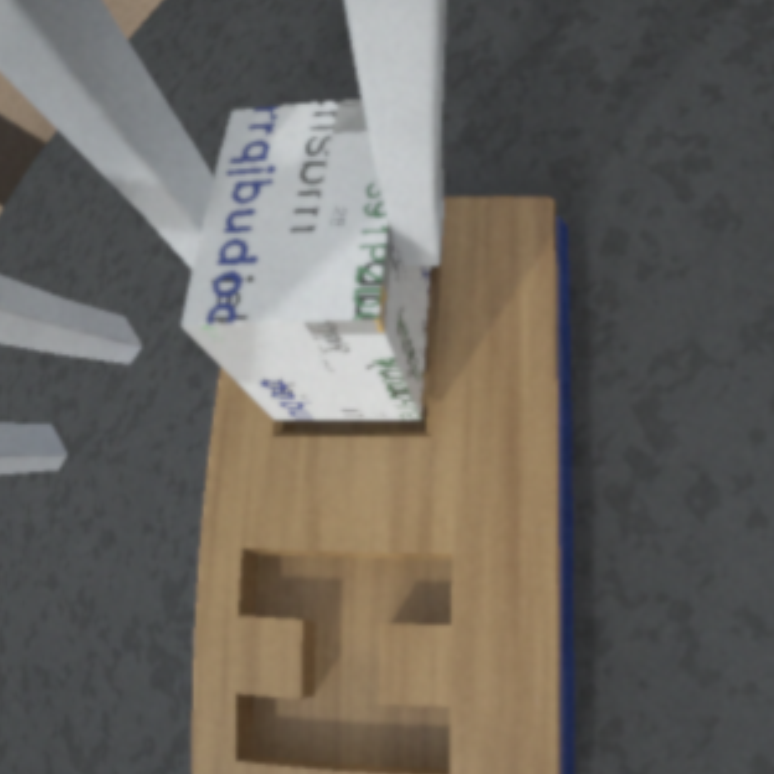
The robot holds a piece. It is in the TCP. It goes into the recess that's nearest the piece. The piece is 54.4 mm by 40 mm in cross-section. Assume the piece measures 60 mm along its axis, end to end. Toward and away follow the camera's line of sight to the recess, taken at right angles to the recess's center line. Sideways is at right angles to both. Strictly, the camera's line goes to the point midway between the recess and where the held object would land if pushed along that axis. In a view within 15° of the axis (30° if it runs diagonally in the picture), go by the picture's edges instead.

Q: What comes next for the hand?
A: It's lined up and straight, so guide it straight in.

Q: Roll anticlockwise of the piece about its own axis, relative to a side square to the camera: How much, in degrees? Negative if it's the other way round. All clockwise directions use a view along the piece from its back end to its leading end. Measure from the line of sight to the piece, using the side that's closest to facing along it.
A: -29

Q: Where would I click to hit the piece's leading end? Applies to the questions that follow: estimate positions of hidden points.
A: (354, 324)

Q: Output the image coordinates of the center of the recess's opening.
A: (358, 335)

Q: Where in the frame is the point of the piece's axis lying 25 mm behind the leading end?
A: (333, 281)

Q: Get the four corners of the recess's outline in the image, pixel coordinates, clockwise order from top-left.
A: (302, 253), (436, 249), (425, 430), (279, 429)

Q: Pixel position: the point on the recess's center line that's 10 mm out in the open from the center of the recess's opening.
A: (351, 320)

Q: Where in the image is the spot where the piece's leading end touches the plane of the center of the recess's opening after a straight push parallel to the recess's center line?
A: (360, 335)

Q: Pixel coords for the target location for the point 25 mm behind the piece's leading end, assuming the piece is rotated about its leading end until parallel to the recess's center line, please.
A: (333, 281)
